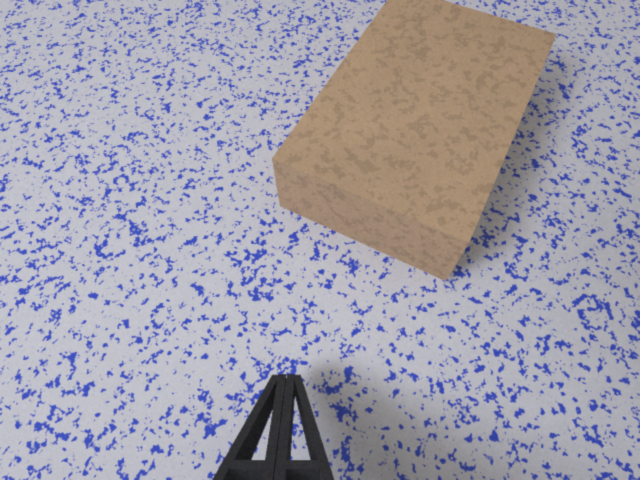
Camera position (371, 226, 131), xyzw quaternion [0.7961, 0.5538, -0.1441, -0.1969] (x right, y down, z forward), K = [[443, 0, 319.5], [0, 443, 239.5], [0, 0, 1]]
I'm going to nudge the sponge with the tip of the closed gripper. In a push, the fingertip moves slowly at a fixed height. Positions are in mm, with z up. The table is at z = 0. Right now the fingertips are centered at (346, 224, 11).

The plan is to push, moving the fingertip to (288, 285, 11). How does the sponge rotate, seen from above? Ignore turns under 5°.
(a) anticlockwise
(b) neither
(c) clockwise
b
